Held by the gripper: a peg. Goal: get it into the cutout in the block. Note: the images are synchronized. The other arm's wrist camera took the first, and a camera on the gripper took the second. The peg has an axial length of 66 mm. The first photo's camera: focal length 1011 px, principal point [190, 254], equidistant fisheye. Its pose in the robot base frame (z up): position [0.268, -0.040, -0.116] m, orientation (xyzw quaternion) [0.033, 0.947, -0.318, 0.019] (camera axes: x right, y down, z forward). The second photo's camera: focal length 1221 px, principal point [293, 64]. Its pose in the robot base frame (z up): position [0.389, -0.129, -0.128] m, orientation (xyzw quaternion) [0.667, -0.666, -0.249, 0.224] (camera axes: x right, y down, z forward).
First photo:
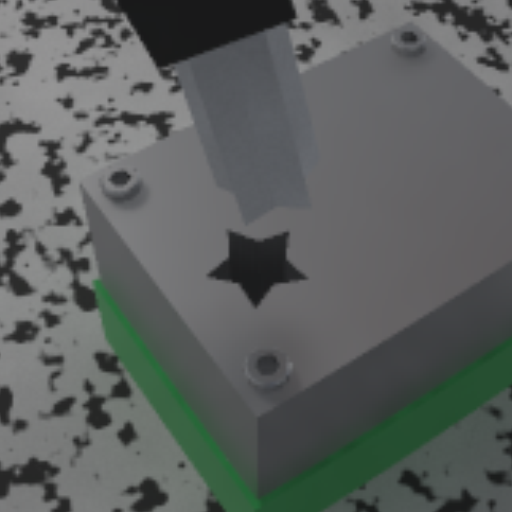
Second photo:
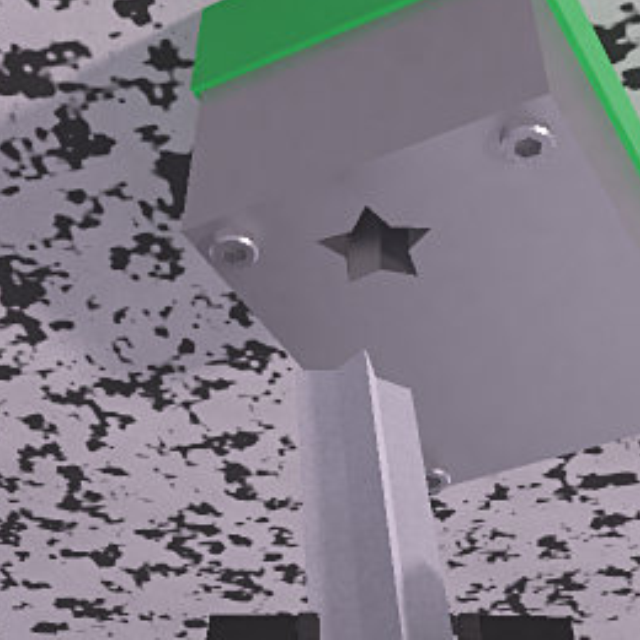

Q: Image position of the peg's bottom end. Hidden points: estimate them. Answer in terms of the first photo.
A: [272, 188]
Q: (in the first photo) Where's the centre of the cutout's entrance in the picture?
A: [257, 264]
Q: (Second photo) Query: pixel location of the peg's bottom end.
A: [348, 390]
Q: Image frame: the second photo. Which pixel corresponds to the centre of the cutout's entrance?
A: [375, 247]
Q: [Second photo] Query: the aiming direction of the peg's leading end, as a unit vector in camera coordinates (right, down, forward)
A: [-0.03, -0.46, 0.89]
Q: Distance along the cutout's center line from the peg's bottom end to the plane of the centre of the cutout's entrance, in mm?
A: 22.9 mm
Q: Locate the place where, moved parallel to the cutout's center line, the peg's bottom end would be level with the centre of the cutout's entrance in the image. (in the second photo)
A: [347, 256]
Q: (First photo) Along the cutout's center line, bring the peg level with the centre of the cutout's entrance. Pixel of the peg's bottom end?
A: [271, 283]
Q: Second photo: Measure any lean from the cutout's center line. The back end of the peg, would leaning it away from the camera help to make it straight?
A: Yes
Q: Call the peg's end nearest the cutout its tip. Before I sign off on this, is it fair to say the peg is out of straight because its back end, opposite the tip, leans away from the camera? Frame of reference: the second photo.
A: No
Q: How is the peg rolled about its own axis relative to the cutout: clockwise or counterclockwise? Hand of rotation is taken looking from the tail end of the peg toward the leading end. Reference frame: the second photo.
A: clockwise
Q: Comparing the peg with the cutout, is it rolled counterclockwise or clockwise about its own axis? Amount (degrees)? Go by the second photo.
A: clockwise, 25.2°
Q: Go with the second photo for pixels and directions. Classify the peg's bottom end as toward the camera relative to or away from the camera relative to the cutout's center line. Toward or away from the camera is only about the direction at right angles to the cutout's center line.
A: away
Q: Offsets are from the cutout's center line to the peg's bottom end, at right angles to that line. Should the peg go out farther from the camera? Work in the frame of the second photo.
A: No
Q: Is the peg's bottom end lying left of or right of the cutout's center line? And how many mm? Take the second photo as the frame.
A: left, 3.9 mm
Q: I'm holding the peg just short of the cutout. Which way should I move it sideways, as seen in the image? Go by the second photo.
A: Right.
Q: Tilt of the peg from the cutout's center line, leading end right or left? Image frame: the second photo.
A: left
